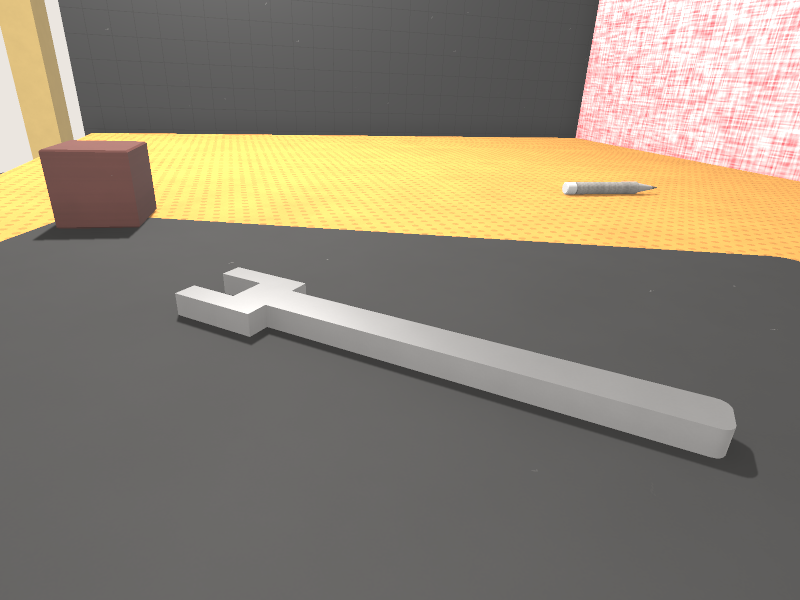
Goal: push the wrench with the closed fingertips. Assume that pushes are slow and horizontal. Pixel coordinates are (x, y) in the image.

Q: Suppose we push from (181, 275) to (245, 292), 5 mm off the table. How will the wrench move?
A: It slides along with almost no turn.

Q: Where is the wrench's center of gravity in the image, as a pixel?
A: (392, 339)
